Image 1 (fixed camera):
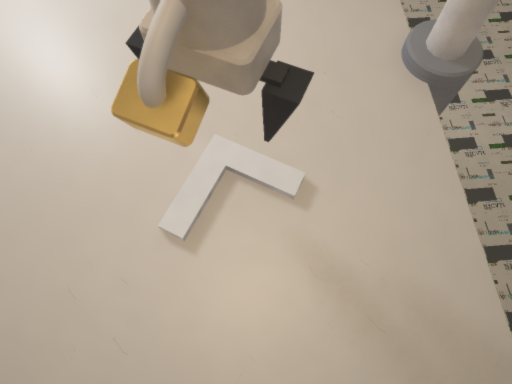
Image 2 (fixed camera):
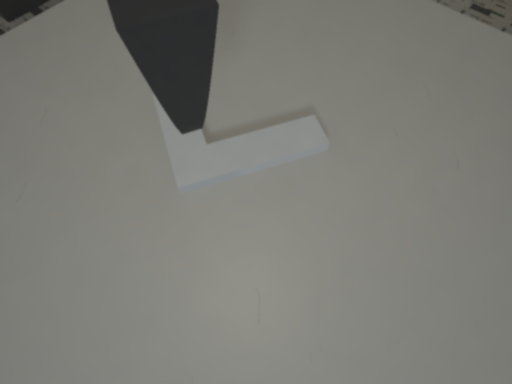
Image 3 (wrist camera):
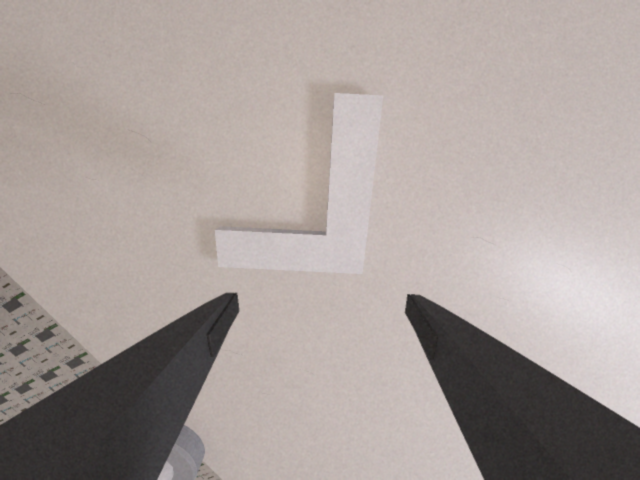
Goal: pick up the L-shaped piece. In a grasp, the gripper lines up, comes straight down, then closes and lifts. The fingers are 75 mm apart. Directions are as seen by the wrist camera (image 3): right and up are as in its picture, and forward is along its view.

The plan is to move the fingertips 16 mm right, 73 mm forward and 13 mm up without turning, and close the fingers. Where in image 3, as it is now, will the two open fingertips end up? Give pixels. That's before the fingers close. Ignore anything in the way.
(292, 258) and (391, 259)

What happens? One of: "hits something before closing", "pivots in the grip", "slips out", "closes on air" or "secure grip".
hits something before closing

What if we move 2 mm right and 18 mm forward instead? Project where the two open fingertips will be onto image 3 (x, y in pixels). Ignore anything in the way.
(254, 292) and (396, 294)

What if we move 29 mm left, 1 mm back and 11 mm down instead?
(173, 326) and (340, 328)

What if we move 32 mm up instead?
(238, 229) and (405, 230)

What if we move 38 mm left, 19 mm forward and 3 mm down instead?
(180, 298) and (321, 300)

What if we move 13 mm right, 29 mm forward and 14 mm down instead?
(279, 311) and (410, 312)

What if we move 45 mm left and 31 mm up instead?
(138, 234) and (304, 235)

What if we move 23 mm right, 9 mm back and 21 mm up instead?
(287, 256) and (471, 257)

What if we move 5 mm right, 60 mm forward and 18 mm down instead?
(275, 304) and (381, 305)
